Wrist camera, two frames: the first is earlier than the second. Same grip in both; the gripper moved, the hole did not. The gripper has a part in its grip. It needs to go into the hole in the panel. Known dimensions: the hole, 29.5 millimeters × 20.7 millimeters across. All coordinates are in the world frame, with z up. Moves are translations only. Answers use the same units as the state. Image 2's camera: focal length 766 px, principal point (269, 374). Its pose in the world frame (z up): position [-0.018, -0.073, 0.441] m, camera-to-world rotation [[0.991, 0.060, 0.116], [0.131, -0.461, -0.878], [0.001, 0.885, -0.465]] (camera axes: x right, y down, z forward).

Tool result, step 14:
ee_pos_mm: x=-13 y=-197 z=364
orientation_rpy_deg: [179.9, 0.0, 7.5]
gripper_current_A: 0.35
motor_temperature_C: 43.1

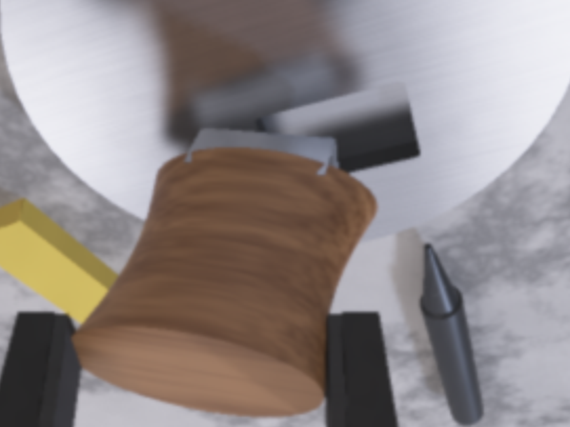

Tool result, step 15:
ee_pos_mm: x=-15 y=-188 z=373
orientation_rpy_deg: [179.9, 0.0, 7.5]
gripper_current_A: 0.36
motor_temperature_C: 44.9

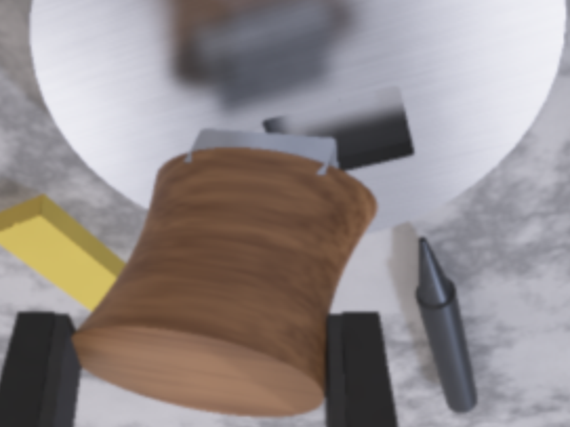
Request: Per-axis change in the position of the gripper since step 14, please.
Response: x=-2 y=9 z=9
